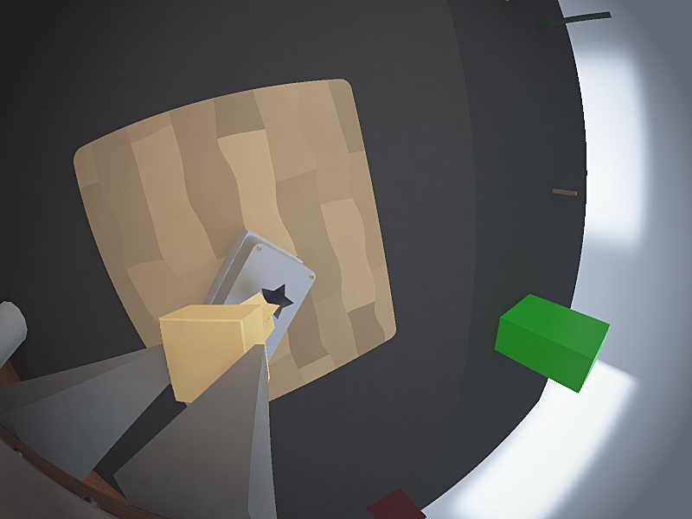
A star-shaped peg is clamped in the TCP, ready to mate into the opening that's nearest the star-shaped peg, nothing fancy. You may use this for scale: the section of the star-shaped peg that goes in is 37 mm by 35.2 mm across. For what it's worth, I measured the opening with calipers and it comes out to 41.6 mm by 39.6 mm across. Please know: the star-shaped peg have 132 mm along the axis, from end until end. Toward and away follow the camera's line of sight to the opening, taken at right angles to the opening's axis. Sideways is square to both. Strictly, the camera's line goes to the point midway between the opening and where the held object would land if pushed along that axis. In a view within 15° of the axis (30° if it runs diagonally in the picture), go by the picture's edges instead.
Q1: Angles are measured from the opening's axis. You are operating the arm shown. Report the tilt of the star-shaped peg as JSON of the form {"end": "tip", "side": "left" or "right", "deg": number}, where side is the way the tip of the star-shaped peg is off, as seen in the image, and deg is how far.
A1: {"end": "tip", "side": "right", "deg": 16.8}

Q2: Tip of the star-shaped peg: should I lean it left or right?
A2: Left.

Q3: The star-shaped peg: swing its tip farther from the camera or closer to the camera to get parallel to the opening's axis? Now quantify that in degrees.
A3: 23.2° closer

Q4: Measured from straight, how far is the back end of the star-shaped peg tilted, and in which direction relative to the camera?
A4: 23.2°, toward the camera

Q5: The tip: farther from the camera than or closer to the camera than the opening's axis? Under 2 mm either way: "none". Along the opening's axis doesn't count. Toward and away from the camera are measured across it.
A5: Closer

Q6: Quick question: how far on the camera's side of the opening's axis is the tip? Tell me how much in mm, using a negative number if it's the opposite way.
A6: 11
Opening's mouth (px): [275, 301]
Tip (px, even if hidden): [262, 311]
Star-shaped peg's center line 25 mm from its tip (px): [255, 318]
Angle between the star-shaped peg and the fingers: 0.0°
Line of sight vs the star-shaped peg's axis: 19.0°
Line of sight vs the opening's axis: 26.5°
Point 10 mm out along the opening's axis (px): [277, 304]
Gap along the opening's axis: 26 mm
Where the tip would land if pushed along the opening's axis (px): [256, 301]
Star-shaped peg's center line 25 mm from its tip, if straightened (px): [268, 323]
